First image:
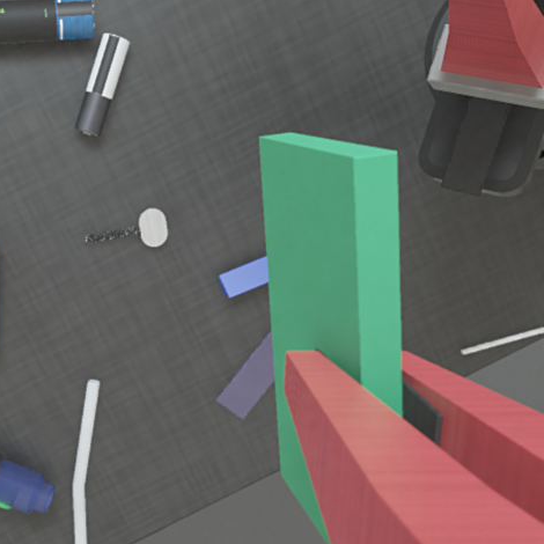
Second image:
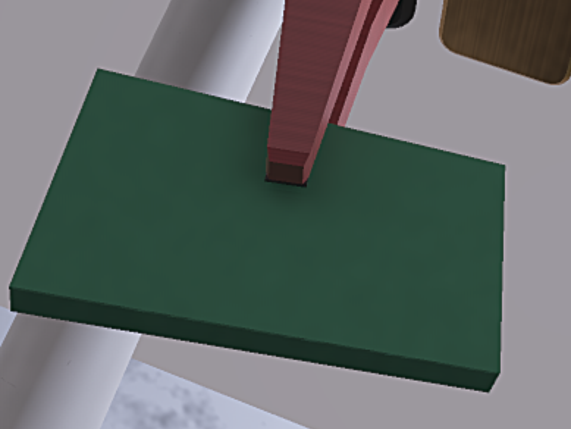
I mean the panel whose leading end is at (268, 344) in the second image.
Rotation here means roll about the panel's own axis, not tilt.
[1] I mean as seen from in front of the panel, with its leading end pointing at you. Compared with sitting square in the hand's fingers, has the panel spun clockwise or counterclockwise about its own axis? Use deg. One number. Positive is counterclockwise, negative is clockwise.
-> -7
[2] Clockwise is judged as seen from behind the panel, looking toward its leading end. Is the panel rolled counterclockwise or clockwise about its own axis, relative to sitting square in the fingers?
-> counterclockwise
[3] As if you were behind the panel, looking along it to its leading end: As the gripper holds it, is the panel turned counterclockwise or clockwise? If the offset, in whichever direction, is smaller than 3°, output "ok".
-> counterclockwise
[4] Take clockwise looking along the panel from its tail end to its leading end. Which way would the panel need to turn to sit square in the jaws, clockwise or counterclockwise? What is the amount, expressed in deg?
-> clockwise, 7°
